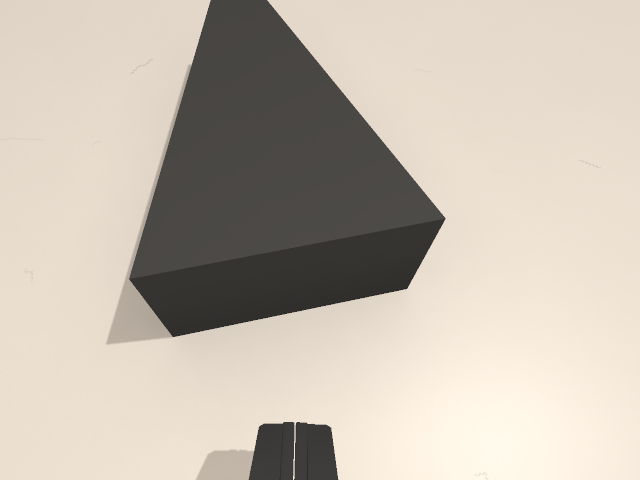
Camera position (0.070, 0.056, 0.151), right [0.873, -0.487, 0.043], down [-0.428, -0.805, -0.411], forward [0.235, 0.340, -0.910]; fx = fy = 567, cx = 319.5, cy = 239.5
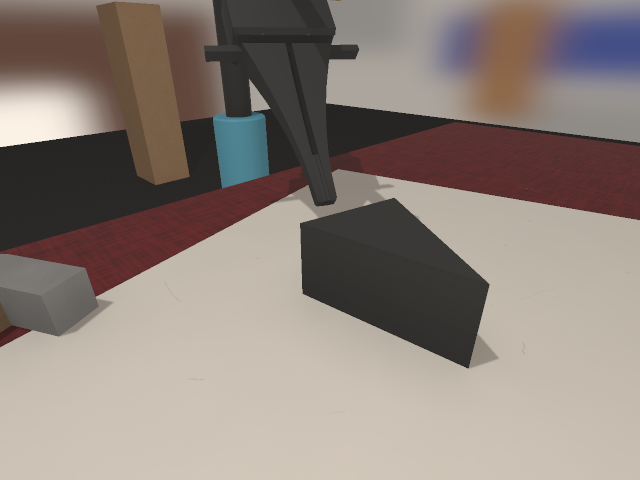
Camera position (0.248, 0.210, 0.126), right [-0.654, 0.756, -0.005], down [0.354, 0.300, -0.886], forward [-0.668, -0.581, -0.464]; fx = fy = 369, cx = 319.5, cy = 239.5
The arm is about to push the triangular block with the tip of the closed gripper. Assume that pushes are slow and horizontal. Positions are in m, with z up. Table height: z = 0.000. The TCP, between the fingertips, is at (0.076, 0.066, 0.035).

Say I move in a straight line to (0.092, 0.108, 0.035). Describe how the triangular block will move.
It slides along with almost no turn.

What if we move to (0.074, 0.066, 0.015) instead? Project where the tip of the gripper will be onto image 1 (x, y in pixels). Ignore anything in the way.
(287, 449)

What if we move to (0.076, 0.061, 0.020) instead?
(305, 463)

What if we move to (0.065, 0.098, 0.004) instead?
(197, 354)

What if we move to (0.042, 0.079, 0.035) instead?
(102, 463)

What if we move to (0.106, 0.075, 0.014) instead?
(384, 347)
